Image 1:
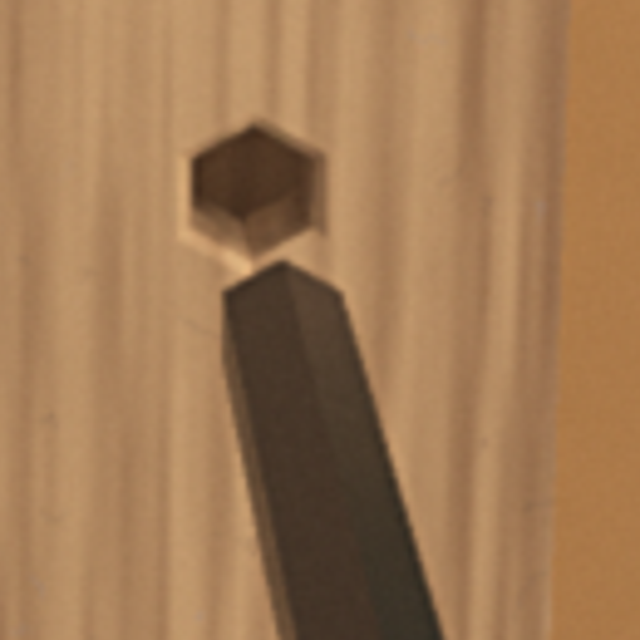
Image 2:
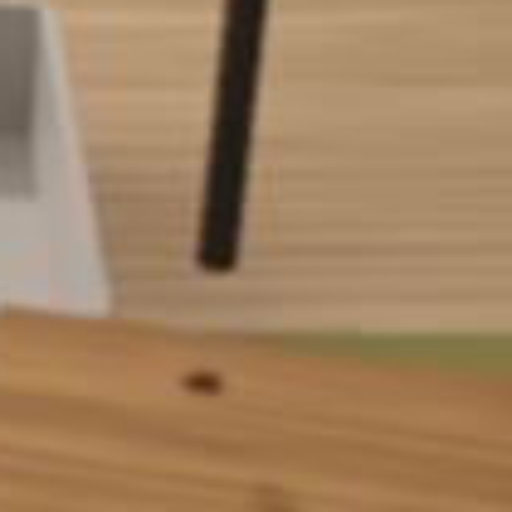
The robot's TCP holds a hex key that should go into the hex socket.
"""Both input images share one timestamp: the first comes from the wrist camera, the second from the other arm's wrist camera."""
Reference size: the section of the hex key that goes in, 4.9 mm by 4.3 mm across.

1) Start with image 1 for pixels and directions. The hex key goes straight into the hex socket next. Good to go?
Yes. It's lined up and straight, so guide it straight in.
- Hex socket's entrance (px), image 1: (252,196)
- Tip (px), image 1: (280,321)
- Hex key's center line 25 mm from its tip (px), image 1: (347,589)
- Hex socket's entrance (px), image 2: (204,381)
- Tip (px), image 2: (216,266)
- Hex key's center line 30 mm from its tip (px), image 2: (243,25)
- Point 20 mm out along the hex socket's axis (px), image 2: (221,232)
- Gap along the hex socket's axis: 15.6 mm
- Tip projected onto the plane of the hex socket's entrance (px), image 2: (203,382)
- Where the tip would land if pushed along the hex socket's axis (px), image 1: (249,191)
